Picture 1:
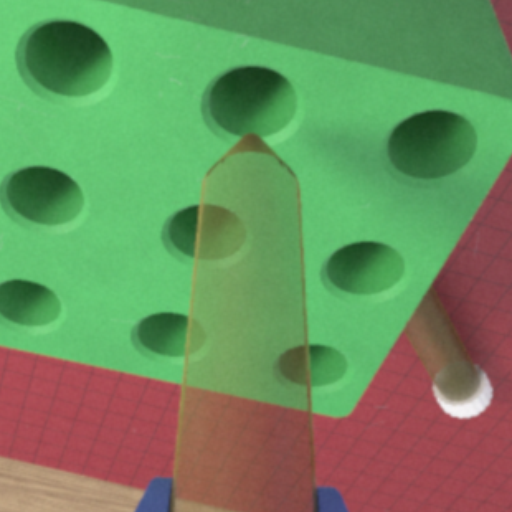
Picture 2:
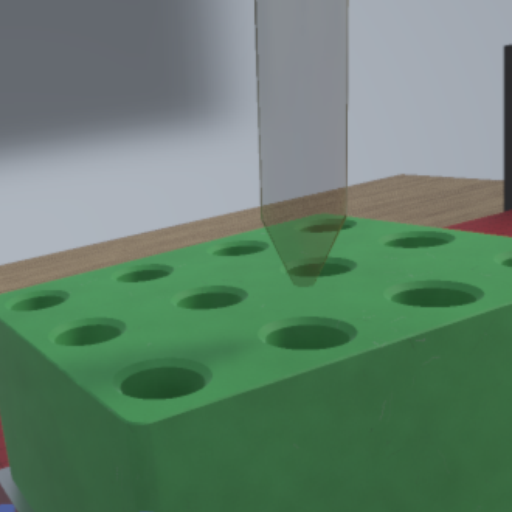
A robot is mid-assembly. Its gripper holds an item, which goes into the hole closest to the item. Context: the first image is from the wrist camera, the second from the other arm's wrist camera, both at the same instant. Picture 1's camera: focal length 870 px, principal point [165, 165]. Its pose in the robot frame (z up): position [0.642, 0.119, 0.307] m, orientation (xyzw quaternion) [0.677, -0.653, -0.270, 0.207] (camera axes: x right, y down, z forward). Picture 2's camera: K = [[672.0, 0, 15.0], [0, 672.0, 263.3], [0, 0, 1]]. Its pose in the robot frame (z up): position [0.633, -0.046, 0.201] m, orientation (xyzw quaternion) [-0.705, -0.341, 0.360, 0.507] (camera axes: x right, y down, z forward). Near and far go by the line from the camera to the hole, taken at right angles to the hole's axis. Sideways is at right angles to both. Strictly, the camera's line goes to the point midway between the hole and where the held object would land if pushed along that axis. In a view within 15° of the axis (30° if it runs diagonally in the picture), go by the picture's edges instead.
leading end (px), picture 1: [251, 142]
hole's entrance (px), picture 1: [252, 107]
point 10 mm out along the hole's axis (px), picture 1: [251, 131]
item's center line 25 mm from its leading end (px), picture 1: [250, 205]
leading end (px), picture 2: [303, 283]
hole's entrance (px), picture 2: [306, 332]
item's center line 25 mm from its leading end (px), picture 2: [302, 199]
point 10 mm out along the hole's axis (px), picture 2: [303, 300]
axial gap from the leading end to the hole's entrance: 15.0 mm
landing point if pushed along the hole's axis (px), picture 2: [307, 332]
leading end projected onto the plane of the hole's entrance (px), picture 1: [252, 106]
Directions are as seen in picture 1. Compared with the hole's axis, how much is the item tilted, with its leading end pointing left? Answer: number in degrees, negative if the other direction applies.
0
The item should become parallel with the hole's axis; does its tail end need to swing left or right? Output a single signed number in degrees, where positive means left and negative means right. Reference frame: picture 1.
0
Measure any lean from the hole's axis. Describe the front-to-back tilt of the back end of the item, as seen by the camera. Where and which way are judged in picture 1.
Leaning toward the camera
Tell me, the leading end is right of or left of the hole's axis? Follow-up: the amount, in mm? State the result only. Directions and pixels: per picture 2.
0.2 mm right
